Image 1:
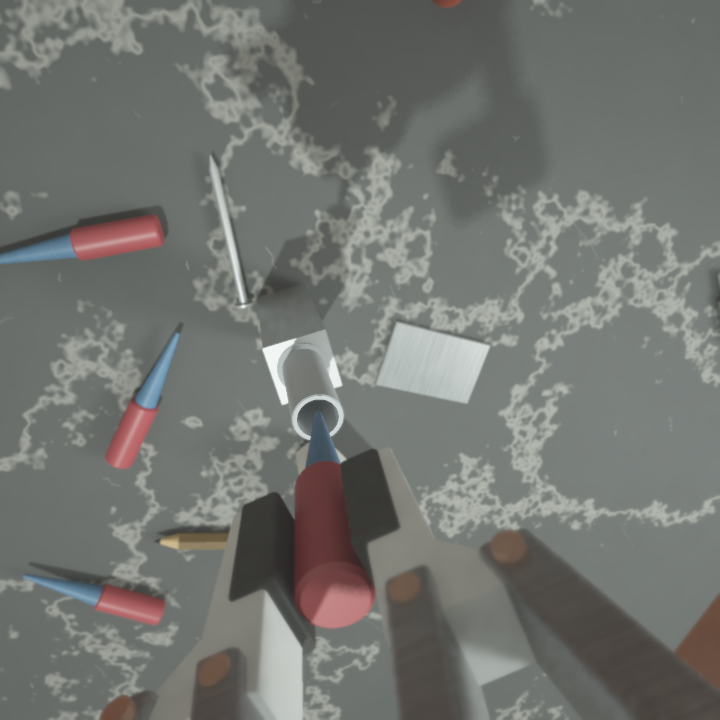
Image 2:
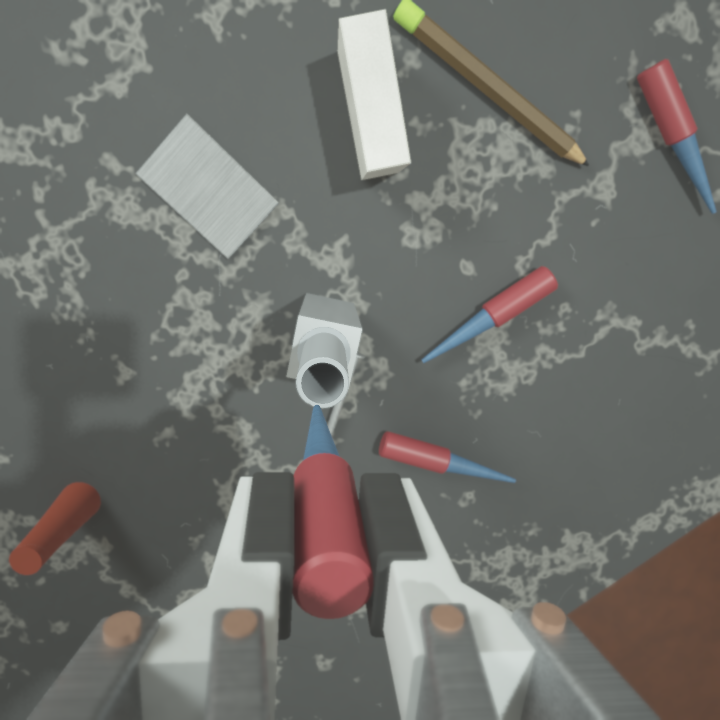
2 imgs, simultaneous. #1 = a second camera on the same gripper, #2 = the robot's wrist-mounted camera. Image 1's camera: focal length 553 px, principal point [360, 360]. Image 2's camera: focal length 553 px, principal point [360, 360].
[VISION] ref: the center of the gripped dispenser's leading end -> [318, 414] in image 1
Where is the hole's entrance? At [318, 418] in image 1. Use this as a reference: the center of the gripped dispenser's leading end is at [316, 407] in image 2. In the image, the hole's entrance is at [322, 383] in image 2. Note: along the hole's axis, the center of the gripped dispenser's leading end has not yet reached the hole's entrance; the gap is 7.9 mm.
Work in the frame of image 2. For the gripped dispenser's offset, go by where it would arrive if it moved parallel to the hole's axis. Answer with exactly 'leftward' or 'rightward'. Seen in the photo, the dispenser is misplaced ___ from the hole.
leftward

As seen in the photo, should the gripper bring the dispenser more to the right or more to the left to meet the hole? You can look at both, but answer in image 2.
It should bring it more to the right.

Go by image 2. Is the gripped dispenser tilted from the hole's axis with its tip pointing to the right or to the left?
Left
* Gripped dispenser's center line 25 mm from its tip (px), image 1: [321, 453]

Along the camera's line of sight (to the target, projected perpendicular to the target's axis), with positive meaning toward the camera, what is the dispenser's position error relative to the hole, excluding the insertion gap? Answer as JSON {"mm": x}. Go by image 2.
{"mm": -5.6}

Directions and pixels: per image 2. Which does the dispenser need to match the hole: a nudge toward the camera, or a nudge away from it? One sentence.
It needs a nudge toward the camera.
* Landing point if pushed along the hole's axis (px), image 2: [317, 400]
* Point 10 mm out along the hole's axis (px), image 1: [322, 433]
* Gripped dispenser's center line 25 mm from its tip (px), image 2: [320, 446]
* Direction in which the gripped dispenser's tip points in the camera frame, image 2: [-0.11, -0.32, 0.94]
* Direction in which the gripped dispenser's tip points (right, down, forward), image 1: [-0.11, -0.32, 0.94]
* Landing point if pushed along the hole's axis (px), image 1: [314, 402]

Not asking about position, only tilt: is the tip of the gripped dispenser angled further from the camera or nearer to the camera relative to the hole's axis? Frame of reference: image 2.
Nearer

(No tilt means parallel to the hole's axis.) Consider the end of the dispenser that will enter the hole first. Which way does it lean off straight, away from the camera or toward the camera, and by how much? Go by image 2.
Toward the camera, 4.9°
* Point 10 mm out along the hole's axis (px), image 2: [322, 392]
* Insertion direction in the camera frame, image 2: [-0.05, -0.23, 0.97]
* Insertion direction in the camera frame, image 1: [-0.20, -0.36, 0.91]
